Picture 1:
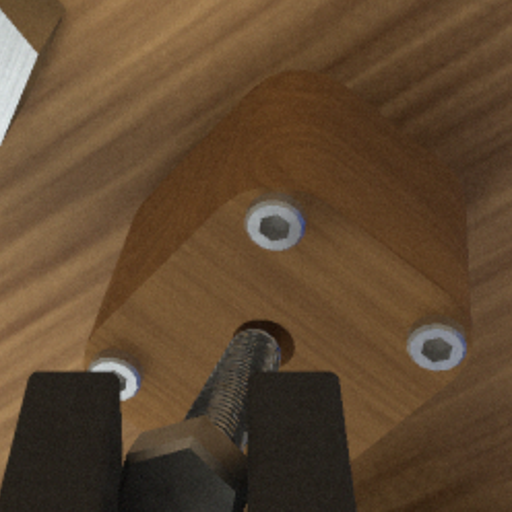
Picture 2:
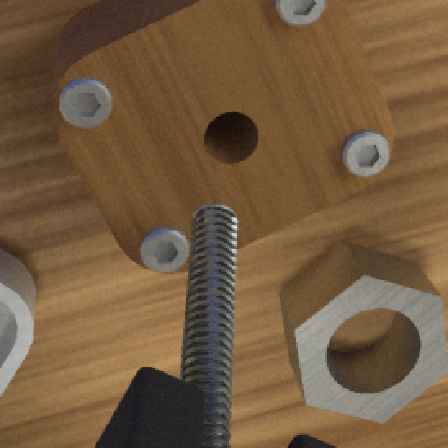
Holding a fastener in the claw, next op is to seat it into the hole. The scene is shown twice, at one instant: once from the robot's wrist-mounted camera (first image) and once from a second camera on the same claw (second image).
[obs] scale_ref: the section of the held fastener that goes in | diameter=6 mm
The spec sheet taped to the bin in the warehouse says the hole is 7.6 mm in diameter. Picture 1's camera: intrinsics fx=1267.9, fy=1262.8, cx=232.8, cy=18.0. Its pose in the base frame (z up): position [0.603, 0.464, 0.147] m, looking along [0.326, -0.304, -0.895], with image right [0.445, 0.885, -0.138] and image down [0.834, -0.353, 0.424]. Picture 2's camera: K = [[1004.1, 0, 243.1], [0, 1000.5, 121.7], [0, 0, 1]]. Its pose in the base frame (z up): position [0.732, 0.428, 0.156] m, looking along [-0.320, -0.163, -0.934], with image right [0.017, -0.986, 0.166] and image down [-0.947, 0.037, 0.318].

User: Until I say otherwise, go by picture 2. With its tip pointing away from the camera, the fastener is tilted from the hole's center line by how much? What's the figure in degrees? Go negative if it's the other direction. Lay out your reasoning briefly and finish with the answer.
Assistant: Tip at x=215, y=217
20 mm back along its center line: x=207, y=346
If it were straight, that would be at x=240, y=291
The difference has a component of 47.5 px away from the camera
At about 7.8 px/mm, that's 47.5 / 7.8 = 6.1 mm
Its tail end leans asin(6.1 / 20) = 18° that way, so its tip points towards the camera
So: -18
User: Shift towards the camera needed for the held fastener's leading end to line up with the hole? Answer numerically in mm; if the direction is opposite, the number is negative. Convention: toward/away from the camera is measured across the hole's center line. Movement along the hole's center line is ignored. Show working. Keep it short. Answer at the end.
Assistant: Picture 2: tip at x=215, y=217, hole at x=231, y=138
Picture 1: tip at x=254, y=354, hole at x=263, y=344
Let g be the gap along the axis, d the offset away from picture 2's camera, and s the offset to the right in picture 2
s ≈ -5.9 mm
In picture 2 it looks 8.4 mm out along the axis: 0.37 g + 0.93 d + 0.05 s = 8.4
In picture 1 it looks 1.2 mm out along the axis: 0.65 g - 0.44 d + 0.63 s = 1.2
Solving: g = 10.9 mm, d = 5.0 mm
So: 5.0
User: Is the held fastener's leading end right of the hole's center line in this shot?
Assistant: No
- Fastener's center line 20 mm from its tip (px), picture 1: x=225, y=411
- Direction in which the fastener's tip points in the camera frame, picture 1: [0.15, 0.00, 0.99]
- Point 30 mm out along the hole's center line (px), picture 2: x=274, y=229
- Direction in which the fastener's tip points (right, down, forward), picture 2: [0.02, -0.66, 0.75]
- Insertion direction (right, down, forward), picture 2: [-0.17, -0.32, 0.93]
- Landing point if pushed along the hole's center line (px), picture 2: x=204, y=185
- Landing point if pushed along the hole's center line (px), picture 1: x=266, y=292
